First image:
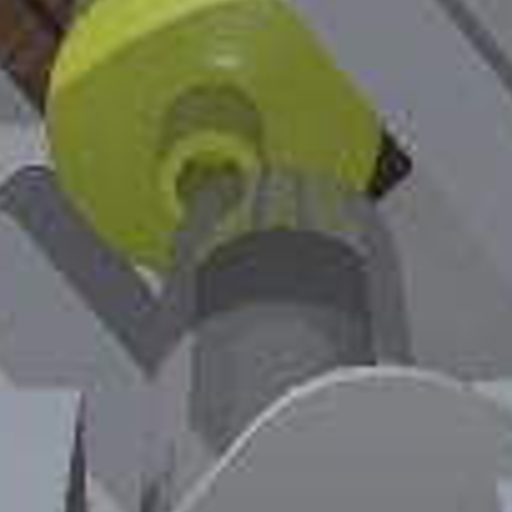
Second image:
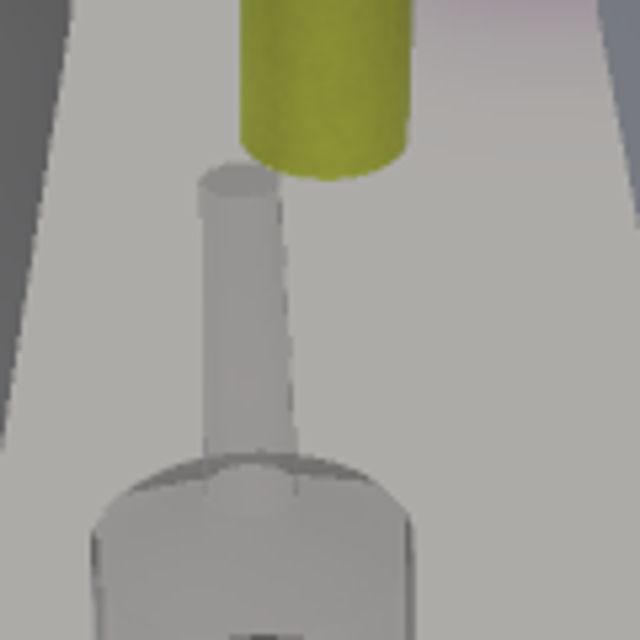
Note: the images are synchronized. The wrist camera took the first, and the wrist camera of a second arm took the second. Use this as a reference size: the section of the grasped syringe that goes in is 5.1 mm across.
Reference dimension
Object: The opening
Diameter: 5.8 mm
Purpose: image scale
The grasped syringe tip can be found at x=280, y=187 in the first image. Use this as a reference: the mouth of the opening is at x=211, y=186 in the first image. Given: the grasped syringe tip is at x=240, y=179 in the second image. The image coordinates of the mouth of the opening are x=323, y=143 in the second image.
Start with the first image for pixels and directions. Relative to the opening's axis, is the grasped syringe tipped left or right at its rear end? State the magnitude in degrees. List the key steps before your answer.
Tip at x=280, y=187
50 mm back along its center line: x=285, y=433
If it were straight, that would be at x=293, y=390
The difference has a component of 6.9 px left
At about 15.84 px/mm, that's 6.9 / 15.84 = 0.4 mm
Its rear end leans asin(0.4 / 50) = 0° that way
Answer: 0°
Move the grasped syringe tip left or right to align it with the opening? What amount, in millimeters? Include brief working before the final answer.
Tip at x=280, y=187, opening at x=211, y=186
Gap along the axis ≈ 0.3 mm
Pushed straight in, it lands at x=280, y=186
Its miss has a component of 69.0 px right
Scale that way ≈ 12.21 px/mm
Offset = 69.0 / 12.21 = 5.7 mm
Answer: 5.7 mm left
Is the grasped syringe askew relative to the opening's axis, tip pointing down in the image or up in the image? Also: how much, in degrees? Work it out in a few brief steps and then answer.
Tip at x=280, y=187
50 mm back along its center line: x=285, y=433
If it were straight, that would be at x=293, y=390
The difference has a component of 44.0 px down in the image
At about 14.91 px/mm, that's 44.0 / 14.91 = 3.0 mm
Its rear end leans asin(3.0 / 50) = 3° that way, so its tip points up in the image
Answer: 3° up
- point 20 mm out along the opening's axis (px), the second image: x=315, y=469
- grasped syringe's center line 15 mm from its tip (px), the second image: x=248, y=437
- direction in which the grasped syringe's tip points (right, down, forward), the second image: [-0.02, -0.97, -0.26]
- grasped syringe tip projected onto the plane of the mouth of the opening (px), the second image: x=240, y=174
